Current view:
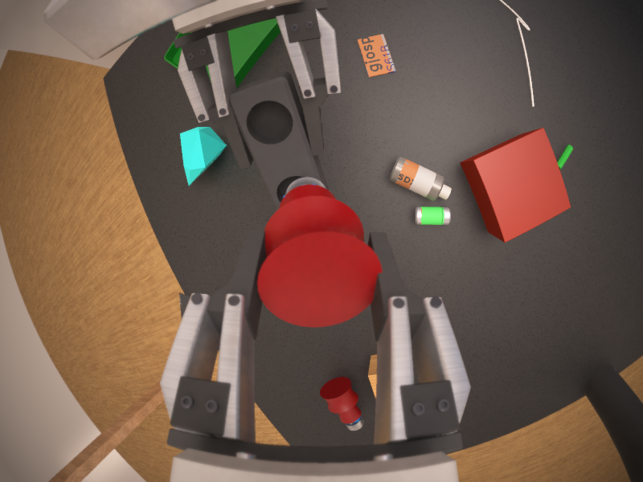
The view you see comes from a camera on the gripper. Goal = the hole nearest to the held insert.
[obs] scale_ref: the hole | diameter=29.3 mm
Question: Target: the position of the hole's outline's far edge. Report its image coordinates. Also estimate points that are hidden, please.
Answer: x=295, y=210

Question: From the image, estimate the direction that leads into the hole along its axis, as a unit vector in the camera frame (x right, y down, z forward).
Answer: [0.00, -0.67, 0.74]

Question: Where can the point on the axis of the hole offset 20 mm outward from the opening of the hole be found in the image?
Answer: x=295, y=210

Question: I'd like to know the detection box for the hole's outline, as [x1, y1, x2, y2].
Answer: [276, 176, 317, 210]

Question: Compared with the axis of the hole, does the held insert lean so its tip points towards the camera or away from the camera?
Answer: away

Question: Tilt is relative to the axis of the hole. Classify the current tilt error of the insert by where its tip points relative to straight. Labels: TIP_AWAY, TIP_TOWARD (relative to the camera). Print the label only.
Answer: TIP_AWAY

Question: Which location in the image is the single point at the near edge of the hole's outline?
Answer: x=298, y=176

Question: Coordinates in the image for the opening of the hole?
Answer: x=297, y=193

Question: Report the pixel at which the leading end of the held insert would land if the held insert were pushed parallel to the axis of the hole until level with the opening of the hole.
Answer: x=306, y=190

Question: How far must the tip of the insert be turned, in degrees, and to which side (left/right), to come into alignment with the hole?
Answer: 5 degrees, right

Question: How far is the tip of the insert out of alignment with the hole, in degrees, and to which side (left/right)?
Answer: 5 degrees, left

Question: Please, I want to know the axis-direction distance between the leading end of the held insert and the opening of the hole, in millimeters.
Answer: 7 mm

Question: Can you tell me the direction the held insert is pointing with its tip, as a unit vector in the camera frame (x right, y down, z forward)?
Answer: [-0.11, -0.53, 0.84]

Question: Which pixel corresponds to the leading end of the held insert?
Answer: x=306, y=196

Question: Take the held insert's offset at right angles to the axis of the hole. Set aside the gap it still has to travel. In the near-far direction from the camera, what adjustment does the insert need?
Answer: Move it farther from the camera.
